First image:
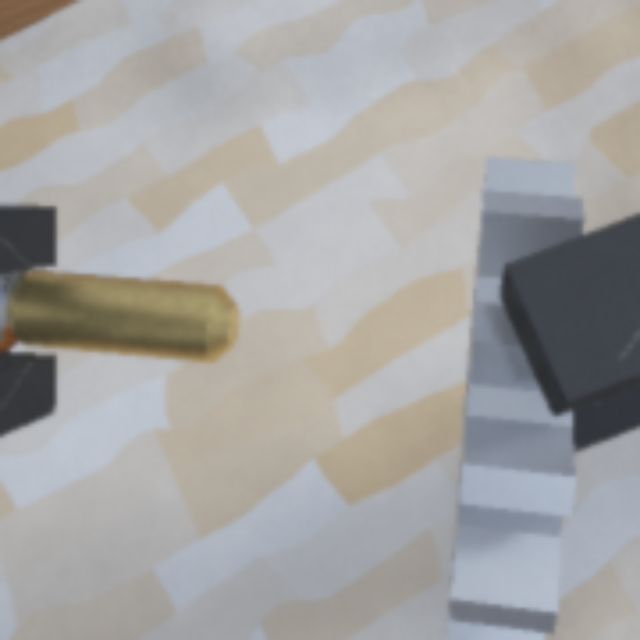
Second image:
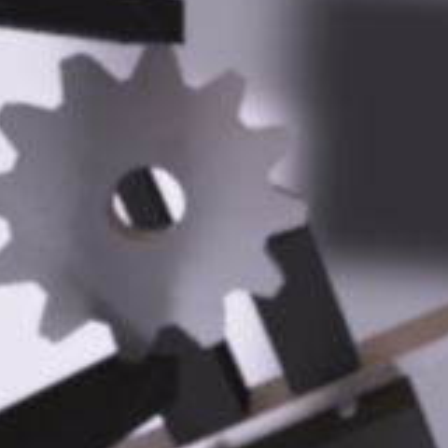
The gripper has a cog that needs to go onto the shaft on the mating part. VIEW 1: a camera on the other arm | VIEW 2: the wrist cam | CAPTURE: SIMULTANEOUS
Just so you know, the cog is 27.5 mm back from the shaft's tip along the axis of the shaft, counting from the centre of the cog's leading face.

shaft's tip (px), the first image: [234, 325]
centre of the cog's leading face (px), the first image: [466, 392]
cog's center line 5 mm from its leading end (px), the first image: [517, 397]
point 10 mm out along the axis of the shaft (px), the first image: [317, 332]
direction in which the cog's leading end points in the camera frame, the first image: [-0.99, -0.08, 0.12]
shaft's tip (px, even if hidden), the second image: [130, 113]
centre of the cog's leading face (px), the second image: [151, 197]
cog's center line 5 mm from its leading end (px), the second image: [147, 201]
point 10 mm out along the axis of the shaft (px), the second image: [121, 114]
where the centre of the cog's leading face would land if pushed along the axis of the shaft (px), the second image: [169, 178]
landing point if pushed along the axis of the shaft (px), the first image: [197, 367]

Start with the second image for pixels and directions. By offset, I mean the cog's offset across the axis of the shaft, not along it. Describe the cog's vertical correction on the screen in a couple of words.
Move it up

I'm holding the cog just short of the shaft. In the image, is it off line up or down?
down

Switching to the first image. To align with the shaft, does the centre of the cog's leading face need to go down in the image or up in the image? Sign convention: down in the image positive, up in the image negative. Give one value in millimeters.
-5

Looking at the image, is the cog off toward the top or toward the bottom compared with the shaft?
It's off toward the bottom of the image.
